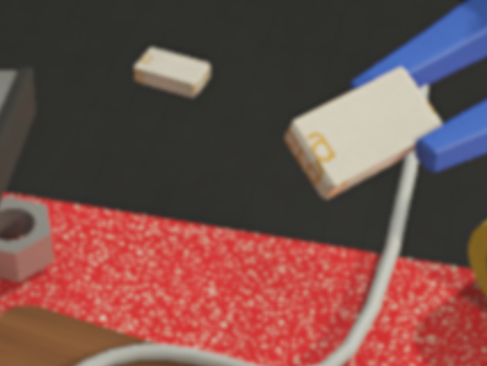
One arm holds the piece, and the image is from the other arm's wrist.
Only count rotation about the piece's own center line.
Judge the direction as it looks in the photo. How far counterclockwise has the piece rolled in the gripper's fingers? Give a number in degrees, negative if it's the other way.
-29

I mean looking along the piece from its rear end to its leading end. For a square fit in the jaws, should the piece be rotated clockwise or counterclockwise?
clockwise
